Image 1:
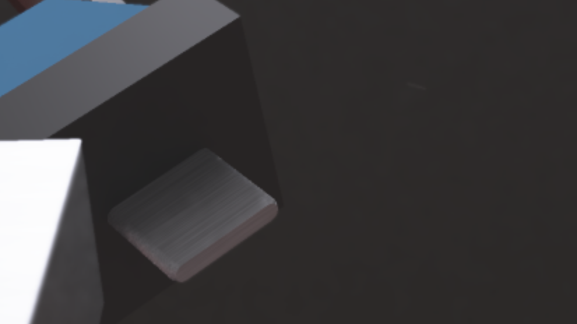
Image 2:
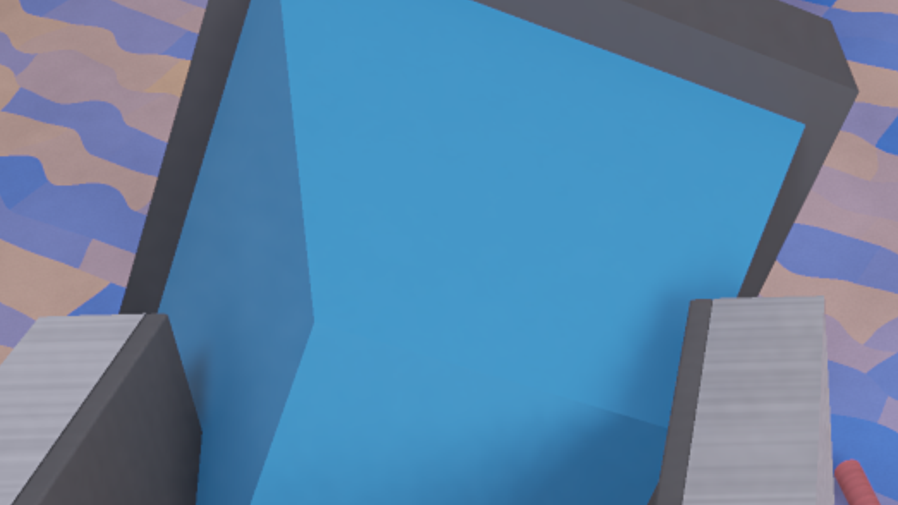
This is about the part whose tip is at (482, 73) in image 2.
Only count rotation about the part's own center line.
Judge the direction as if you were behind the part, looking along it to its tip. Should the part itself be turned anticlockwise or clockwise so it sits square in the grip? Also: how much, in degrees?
anticlockwise, 28°
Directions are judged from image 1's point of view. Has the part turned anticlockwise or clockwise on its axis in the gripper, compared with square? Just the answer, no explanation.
anticlockwise
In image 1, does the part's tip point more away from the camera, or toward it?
toward
